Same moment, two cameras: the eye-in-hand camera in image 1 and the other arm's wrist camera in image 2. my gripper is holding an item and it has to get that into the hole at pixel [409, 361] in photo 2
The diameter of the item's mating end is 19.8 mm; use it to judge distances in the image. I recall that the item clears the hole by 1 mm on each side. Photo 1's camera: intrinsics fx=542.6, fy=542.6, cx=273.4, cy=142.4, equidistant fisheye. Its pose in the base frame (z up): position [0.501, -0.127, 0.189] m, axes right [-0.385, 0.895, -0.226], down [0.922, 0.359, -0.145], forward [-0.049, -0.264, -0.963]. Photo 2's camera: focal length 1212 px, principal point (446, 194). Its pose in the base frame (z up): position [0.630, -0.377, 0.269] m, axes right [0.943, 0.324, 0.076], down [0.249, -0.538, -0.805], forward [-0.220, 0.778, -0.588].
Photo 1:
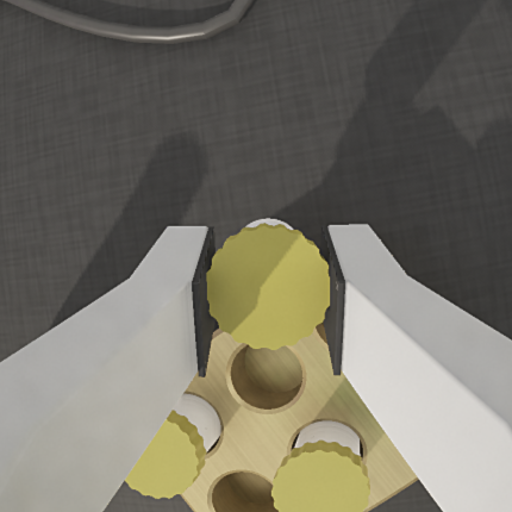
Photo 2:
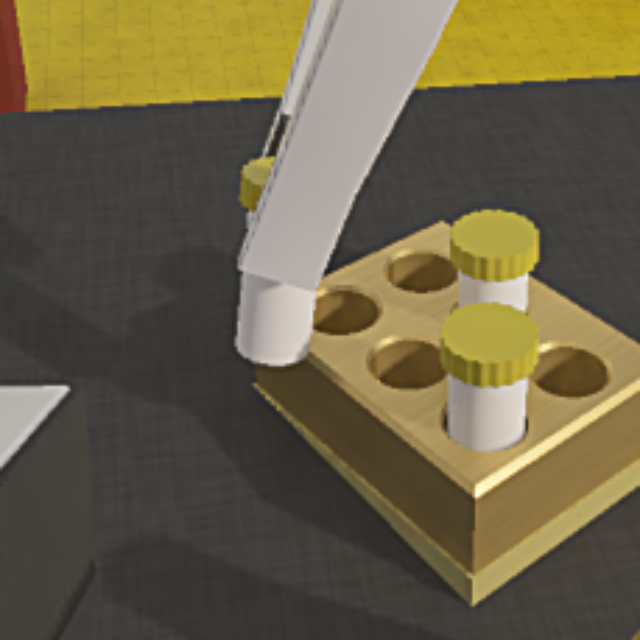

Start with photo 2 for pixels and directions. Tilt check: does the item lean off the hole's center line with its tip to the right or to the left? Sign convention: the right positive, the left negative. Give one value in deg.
-9
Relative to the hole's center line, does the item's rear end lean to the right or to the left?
right
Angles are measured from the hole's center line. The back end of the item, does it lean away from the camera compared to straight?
Yes
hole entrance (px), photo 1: (265, 376)
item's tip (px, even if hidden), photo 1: (268, 252)
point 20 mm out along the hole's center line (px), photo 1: (253, 391)
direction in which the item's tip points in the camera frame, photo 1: [-0.01, 0.06, 1.00]
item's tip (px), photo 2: (272, 348)
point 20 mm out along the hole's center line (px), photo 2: (409, 302)
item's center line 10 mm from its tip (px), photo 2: (275, 316)
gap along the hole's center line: 5.4 mm
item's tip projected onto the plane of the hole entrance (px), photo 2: (273, 364)
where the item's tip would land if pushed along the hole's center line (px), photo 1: (271, 252)
